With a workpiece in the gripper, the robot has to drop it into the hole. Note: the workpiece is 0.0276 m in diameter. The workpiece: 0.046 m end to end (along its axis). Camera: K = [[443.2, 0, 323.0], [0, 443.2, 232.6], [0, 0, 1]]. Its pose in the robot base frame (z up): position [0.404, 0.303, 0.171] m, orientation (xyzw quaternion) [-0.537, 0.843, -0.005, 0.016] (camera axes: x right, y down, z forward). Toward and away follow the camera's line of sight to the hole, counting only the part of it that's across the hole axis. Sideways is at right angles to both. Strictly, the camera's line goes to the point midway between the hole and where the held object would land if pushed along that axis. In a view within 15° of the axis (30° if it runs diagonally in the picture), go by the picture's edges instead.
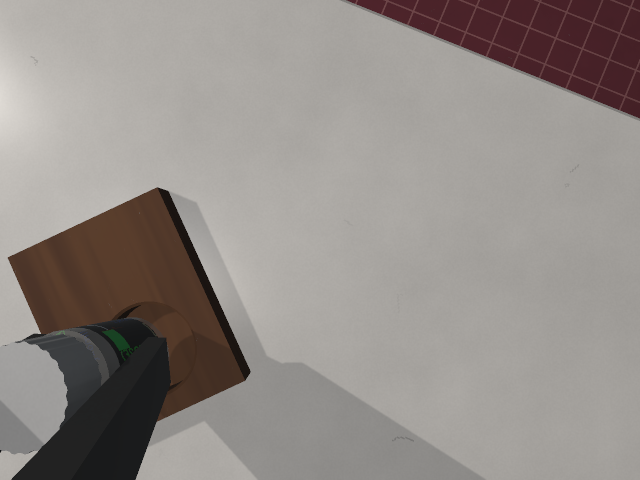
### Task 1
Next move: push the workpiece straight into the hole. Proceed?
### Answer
Not yet. Tilt the workpiece's tail end 7° toward the bottom of the picture and 7° toward the viewer, pivoting on its leading end. Then guide it straight in.
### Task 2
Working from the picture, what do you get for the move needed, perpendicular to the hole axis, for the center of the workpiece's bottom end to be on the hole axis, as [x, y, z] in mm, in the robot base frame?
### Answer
[0.0, -1.1, 0.0]
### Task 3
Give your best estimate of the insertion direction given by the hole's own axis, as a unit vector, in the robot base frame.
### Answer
[0.00, 0.00, -1.00]
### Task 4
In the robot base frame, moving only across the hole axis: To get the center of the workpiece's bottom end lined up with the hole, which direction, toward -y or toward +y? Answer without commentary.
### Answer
-y
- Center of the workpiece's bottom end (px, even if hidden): (135, 357)
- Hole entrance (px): (148, 350)
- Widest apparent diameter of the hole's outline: 92 px
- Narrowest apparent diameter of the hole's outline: 89 px
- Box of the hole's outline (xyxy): [103, 304, 194, 395]
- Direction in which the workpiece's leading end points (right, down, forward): [0.18, 0.07, 0.98]
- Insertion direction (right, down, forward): [0.02, 0.03, 1.00]
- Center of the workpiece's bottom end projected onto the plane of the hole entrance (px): (146, 351)
